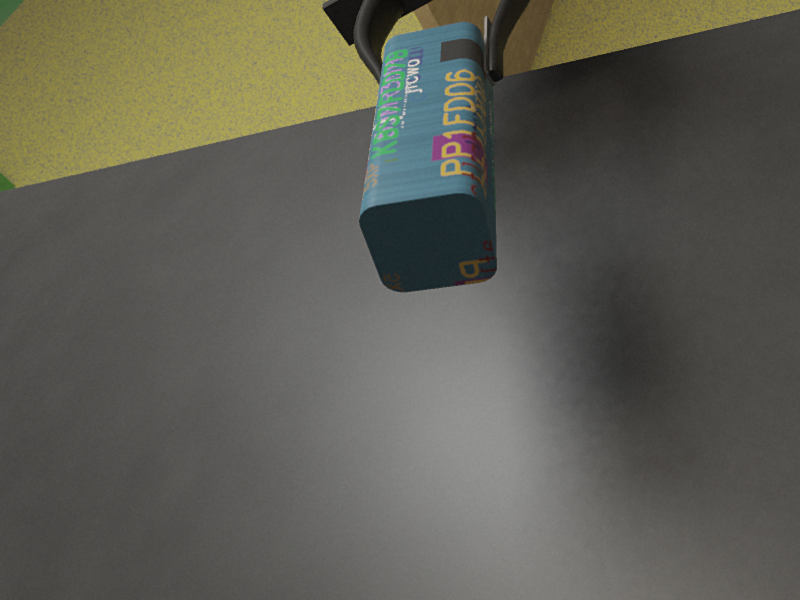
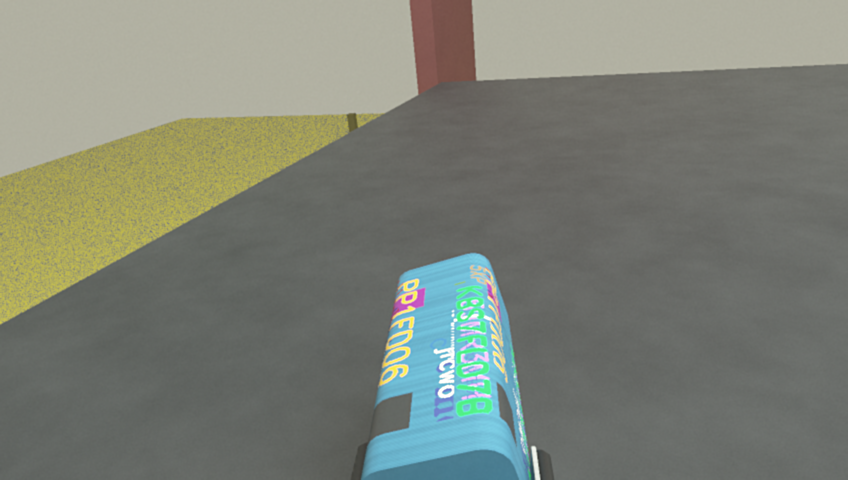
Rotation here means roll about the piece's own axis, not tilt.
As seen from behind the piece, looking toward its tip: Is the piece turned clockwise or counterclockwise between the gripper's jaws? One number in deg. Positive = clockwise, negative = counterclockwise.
-18
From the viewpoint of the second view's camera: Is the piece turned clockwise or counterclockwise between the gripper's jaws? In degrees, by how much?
counterclockwise, 18°
